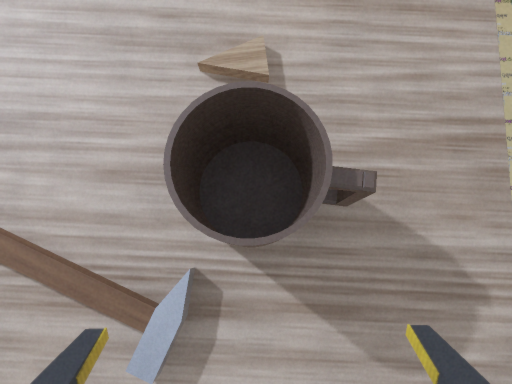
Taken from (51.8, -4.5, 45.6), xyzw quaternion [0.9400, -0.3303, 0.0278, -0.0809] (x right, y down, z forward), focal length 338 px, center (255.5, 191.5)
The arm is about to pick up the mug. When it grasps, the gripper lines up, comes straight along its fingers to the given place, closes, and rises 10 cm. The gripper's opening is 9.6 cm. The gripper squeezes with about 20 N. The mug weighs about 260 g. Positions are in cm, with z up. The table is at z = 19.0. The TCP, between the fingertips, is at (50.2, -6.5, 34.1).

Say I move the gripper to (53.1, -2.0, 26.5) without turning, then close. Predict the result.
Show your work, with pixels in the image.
Open fingertips: (162, 202) and (330, 200)
Their height above the table: 7.5 cm
Way in: clear.
The fingers overlap it by 2.5 cm from their tips.
Width at the pads: 7.8 cm
Once gripped, the pads press on it about 20° from head-on.
Weight: about 260 g
Center of mass: (258, 182)
The pads can hold that.
Answer: It's held firmly, and lifts cleanly.

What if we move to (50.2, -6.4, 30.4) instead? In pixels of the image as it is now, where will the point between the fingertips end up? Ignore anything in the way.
(254, 307)

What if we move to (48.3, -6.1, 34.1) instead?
(202, 359)

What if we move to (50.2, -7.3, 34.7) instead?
(272, 354)

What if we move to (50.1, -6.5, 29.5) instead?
(255, 308)

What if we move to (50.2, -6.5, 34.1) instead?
(255, 329)

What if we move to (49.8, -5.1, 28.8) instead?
(231, 287)

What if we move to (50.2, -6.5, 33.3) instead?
(257, 325)

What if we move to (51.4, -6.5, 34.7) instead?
(285, 308)
